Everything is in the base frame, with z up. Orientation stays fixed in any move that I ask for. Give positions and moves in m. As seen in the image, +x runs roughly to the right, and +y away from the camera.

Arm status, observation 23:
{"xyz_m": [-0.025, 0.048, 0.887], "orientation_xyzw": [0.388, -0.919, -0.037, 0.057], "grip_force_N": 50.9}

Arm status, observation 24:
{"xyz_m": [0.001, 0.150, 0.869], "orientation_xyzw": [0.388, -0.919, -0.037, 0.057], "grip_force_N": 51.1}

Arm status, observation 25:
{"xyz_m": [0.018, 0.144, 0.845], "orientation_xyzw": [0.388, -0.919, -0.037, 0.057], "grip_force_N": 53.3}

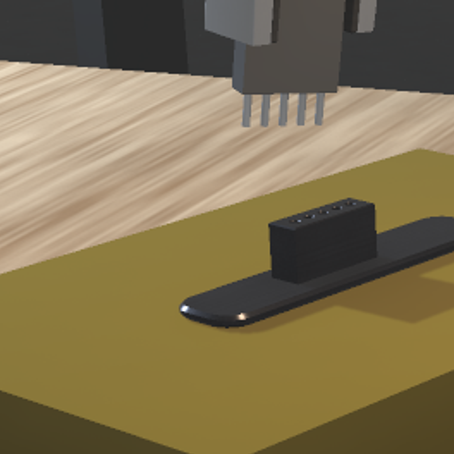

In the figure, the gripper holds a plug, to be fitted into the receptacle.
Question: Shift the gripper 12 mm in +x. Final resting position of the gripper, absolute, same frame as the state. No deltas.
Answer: [0.030, 0.144, 0.845]

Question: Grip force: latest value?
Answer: 53.3 N
